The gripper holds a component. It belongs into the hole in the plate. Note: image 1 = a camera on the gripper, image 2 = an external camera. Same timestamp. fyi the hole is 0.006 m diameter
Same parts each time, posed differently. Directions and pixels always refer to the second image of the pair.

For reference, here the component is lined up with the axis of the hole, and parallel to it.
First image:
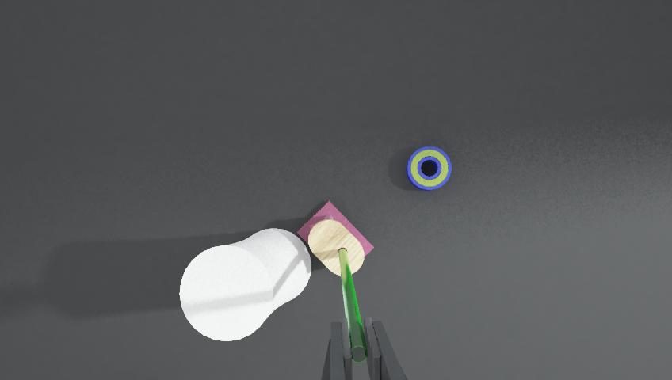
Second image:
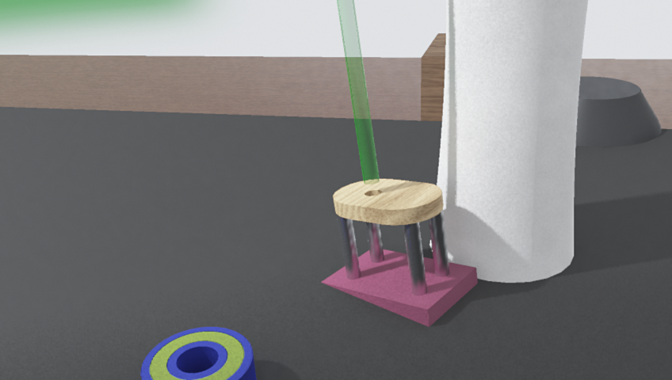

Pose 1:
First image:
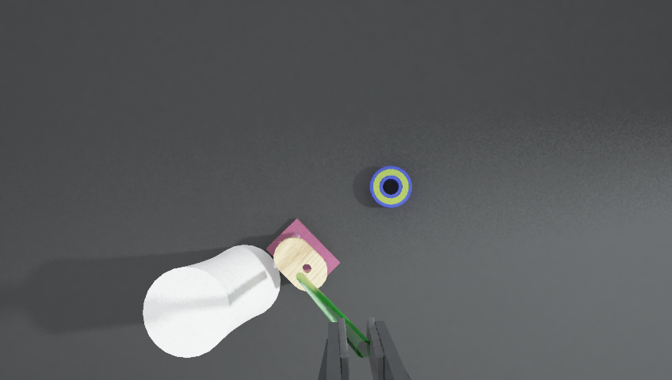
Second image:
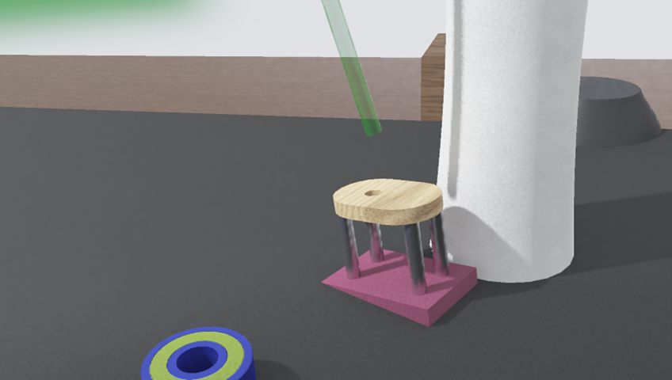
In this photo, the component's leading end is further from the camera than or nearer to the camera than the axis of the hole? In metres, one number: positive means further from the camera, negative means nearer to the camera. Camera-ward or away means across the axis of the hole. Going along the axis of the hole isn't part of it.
0.0008

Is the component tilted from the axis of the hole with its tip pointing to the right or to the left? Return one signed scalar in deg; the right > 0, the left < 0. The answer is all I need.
10

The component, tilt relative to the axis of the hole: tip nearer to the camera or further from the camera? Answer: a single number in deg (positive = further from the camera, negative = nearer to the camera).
6

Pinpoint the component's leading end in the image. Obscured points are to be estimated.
x=373, y=132

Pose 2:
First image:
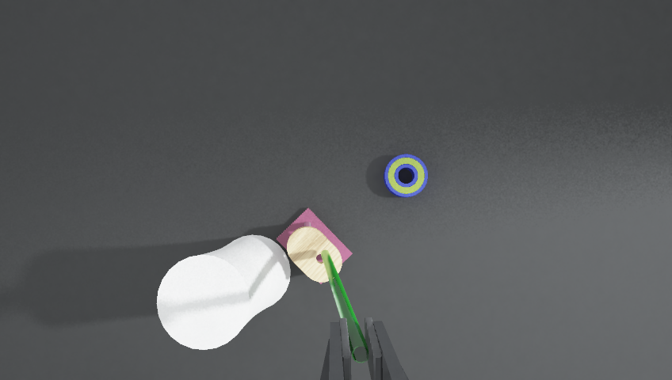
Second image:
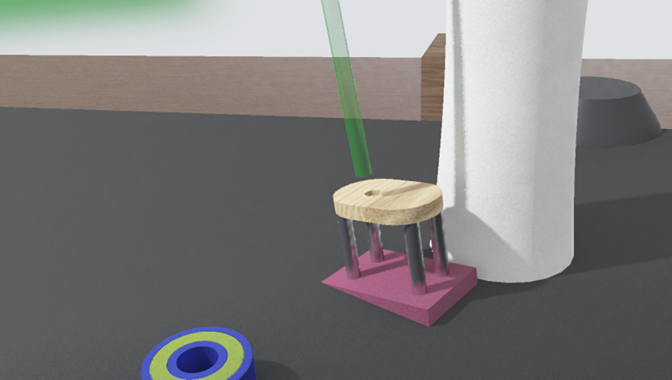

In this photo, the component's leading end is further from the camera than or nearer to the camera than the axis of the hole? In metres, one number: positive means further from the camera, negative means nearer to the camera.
-0.0049

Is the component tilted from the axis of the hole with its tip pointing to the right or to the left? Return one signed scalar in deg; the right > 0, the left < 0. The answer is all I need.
2

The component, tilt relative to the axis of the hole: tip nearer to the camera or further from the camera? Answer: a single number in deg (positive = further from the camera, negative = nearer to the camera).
0

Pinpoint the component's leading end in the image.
x=363, y=174

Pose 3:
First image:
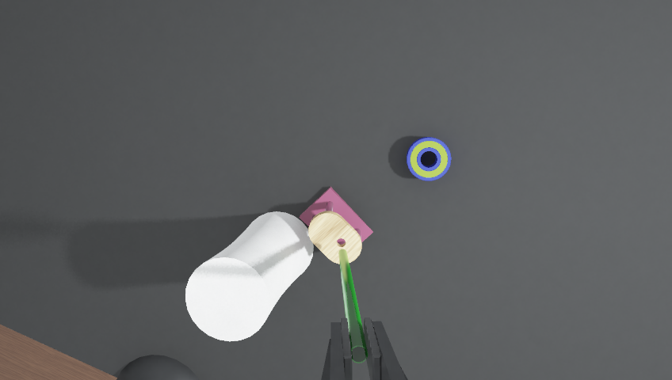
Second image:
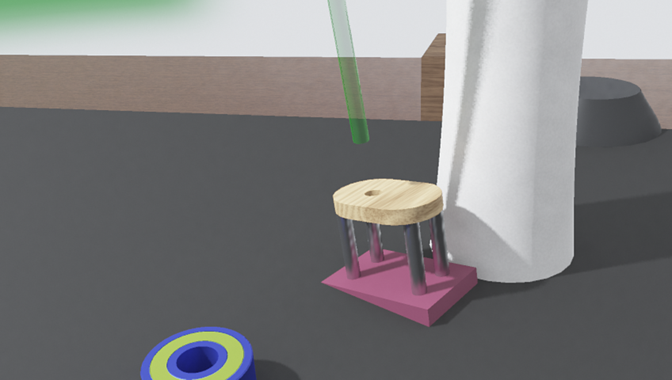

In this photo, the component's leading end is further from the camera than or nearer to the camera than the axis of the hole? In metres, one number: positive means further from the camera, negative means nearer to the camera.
-0.0001

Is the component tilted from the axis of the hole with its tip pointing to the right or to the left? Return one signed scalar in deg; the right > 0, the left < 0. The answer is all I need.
2

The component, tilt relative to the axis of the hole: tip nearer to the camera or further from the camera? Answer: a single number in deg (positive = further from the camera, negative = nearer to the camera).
10

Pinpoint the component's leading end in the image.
x=361, y=140

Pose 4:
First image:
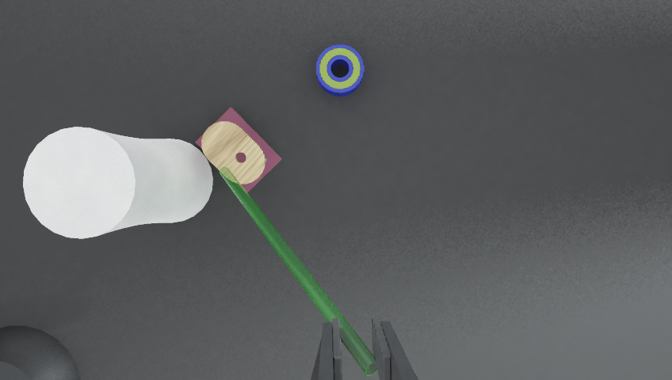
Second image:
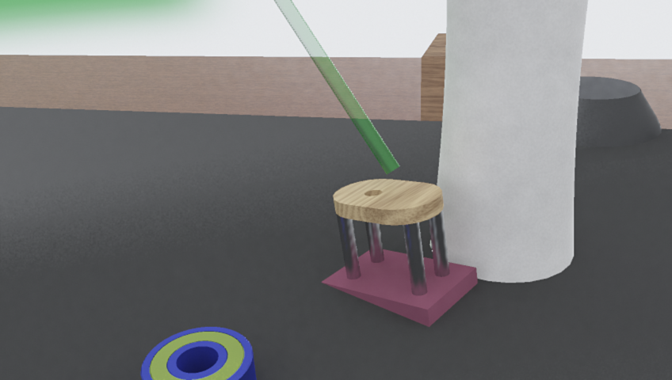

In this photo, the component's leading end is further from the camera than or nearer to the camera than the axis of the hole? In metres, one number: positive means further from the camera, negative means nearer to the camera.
0.0081

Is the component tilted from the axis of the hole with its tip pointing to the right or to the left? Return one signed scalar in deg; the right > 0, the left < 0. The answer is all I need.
25

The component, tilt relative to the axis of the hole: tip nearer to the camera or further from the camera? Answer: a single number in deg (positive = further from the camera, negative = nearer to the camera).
-17

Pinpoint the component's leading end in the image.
x=393, y=170
